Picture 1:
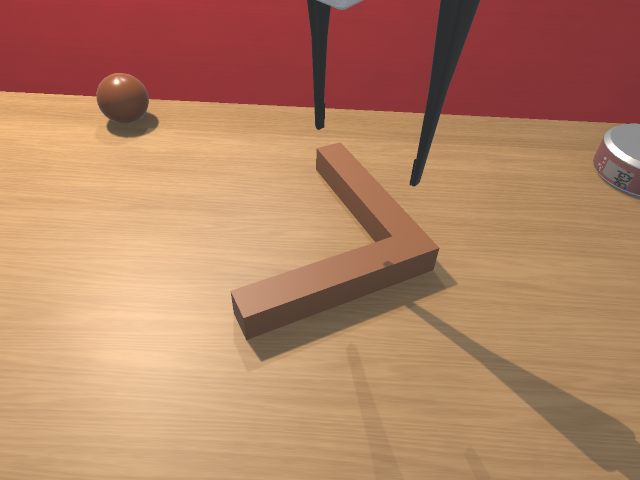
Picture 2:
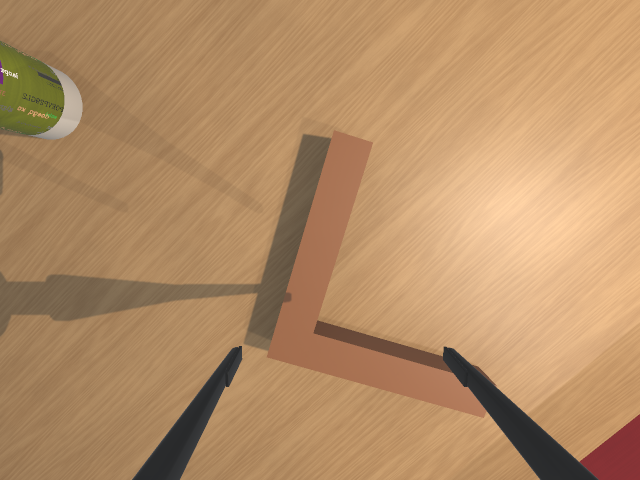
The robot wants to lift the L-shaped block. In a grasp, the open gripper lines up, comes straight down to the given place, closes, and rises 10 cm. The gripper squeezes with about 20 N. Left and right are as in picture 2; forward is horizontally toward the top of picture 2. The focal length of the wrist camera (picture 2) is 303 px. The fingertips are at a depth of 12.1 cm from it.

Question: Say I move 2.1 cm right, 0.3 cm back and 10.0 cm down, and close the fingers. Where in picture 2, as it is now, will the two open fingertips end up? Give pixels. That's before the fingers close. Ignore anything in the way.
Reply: (306, 288) and (416, 288)

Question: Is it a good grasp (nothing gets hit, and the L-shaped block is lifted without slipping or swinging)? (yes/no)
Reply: no
